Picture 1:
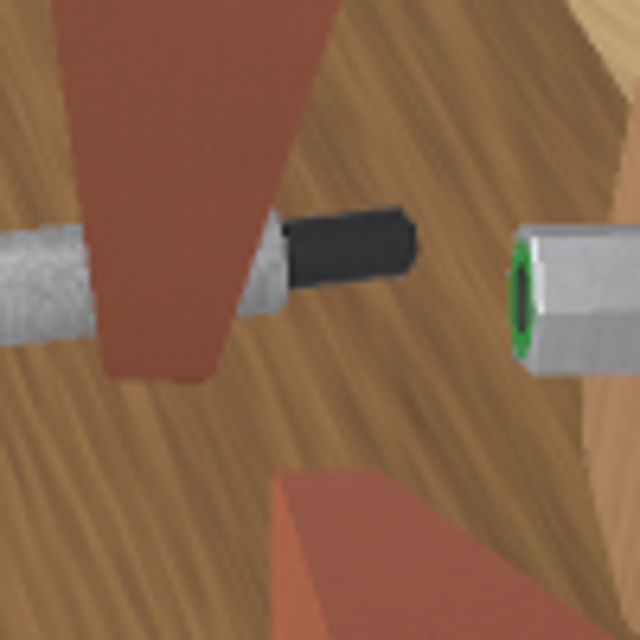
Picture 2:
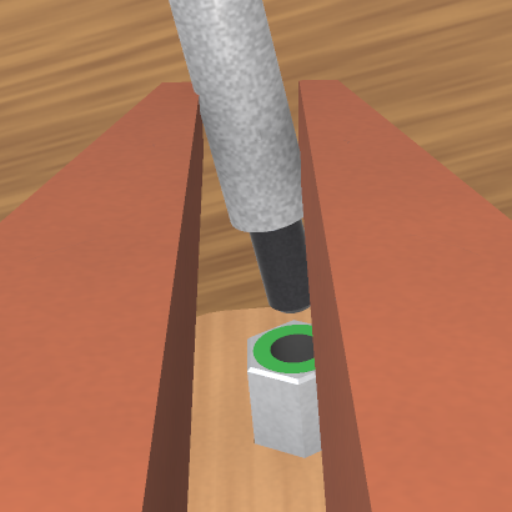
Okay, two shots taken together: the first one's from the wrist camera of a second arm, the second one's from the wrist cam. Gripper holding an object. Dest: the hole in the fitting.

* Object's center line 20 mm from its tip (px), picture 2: x=250, y=131
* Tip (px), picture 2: x=295, y=303
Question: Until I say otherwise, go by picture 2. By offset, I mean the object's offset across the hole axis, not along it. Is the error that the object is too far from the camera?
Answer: No
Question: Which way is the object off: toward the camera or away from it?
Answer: Toward the camera, 5.7 mm.
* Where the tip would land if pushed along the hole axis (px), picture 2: x=302, y=378
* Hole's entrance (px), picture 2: x=295, y=348
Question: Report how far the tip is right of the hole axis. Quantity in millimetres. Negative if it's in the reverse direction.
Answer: 0.4
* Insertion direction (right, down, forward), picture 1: [1.00, -0.02, 0.04]
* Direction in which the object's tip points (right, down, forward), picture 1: [0.98, -0.13, 0.14]
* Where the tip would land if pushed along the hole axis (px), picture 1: x=529, y=238
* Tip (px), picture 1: x=410, y=239
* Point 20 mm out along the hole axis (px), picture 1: x=268, y=302
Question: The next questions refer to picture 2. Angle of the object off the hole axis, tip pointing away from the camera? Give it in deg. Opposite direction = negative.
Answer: -1
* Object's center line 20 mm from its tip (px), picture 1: x=159, y=270
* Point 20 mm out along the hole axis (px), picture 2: x=281, y=187
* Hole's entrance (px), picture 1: x=521, y=299
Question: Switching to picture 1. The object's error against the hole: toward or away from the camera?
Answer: Toward
